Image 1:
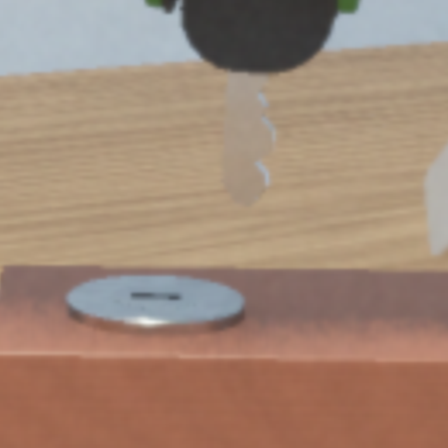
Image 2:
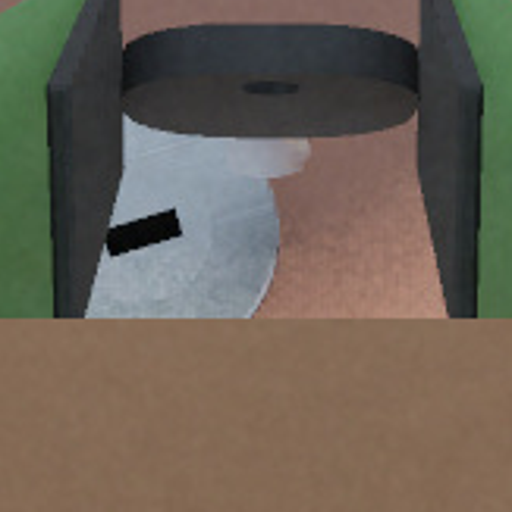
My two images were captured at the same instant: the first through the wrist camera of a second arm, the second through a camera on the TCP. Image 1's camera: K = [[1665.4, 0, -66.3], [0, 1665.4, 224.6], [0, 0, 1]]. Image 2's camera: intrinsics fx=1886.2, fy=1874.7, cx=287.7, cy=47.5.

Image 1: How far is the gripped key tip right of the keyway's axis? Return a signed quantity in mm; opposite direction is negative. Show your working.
Tip at (245, 204), keyway at (155, 296)
Gap along the axis ≈ 13.2 mm
Pushed straight in, it lands at (242, 297)
Its miss has a component of 86.9 px right
Scale that way ≈ 7.25 px/mm
Offset = 86.9 / 7.25 = 12.0 mm
Final answer: 12.0

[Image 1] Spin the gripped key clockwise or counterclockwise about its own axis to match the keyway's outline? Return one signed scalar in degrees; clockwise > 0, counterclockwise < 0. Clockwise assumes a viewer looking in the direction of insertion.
-17
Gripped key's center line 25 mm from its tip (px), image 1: (256, 22)
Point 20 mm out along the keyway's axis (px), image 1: (158, 155)
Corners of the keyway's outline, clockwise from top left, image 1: (130, 293), (180, 294), (181, 299), (131, 298)
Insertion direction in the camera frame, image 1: [0.01, 0.98, 0.22]
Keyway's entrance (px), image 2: (142, 232)
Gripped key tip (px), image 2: (266, 163)
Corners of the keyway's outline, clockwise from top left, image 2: (101, 230), (175, 207), (183, 235), (109, 258)
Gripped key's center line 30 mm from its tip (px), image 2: (270, 79)
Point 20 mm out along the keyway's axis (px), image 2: (122, 195)
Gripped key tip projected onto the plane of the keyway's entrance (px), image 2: (268, 190)

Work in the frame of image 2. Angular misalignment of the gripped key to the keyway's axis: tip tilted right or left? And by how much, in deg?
Left, 1°

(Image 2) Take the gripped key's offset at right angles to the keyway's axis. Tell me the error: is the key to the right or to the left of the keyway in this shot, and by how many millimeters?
To the right, 11.4 millimeters

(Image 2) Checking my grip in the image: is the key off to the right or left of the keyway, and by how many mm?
Right, 11.4 mm

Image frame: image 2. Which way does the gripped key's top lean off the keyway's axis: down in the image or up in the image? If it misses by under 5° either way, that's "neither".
neither
